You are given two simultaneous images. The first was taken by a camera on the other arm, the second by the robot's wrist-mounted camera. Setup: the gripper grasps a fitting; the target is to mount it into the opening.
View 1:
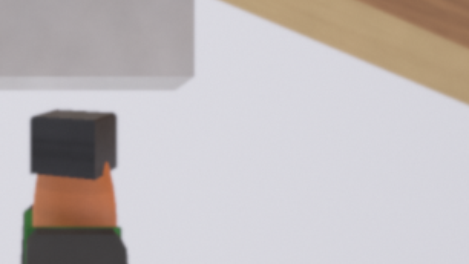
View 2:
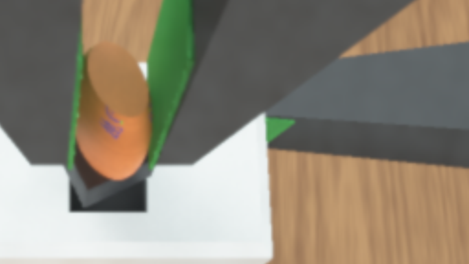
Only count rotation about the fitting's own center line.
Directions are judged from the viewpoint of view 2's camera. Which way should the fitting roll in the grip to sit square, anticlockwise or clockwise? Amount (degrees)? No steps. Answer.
Clockwise, 26 deg

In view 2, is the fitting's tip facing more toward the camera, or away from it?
Away
